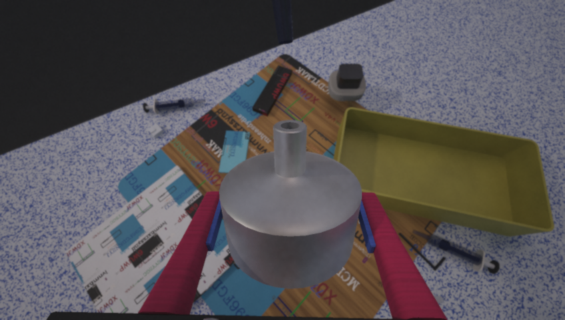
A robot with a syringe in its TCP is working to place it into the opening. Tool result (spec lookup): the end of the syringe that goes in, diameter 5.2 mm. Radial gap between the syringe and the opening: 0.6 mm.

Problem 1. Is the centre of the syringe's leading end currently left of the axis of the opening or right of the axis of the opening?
left

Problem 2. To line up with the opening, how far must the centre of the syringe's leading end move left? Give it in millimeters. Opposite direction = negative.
-1

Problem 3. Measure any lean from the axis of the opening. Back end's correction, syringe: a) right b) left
a

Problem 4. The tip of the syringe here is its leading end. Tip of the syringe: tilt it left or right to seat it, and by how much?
Left by 6°

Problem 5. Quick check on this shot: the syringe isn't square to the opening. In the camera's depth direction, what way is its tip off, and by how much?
Away from the camera, 9°

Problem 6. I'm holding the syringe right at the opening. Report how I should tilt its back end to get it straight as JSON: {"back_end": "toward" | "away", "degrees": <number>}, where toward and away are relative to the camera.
{"back_end": "away", "degrees": 9}

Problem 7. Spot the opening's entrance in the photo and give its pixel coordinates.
(290, 125)

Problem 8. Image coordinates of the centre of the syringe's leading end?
(285, 42)

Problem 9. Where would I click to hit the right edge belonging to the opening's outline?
(299, 125)

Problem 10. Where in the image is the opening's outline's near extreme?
(290, 129)

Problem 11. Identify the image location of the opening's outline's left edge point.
(280, 125)

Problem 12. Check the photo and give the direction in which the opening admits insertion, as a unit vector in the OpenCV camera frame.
[0.01, 0.87, 0.50]

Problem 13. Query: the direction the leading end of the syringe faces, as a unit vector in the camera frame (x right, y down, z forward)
[0.12, 0.77, 0.62]

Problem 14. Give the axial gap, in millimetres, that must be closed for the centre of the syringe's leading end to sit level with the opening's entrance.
25 mm

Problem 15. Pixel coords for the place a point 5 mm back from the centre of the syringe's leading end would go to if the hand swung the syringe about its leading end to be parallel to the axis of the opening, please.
(285, 22)

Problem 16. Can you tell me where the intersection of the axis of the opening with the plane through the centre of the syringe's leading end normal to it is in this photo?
(290, 42)

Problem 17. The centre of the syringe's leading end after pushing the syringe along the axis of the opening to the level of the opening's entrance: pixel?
(286, 124)

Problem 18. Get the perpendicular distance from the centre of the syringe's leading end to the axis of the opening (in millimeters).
1 mm
